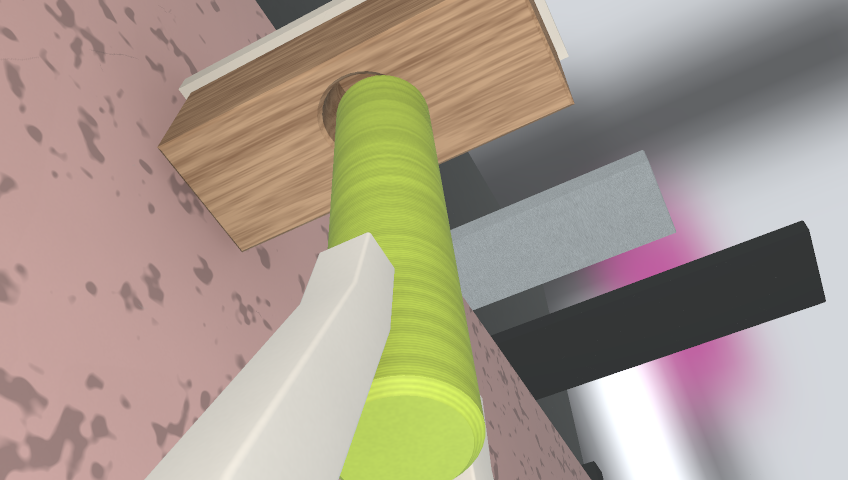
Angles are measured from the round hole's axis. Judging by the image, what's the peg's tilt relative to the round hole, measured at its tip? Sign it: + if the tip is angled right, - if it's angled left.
-4°
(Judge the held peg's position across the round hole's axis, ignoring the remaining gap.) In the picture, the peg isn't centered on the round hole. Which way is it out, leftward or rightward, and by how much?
Rightward, 4.2 mm
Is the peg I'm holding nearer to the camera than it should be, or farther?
It's nearer than it should be.
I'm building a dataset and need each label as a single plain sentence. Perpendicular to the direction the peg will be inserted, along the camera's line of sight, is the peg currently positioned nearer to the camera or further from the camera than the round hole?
It is positioned nearer to the camera.
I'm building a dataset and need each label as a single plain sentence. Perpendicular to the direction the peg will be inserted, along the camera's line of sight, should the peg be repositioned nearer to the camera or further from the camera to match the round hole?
It should be repositioned further from the camera.
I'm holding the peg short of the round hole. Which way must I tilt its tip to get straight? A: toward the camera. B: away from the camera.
A
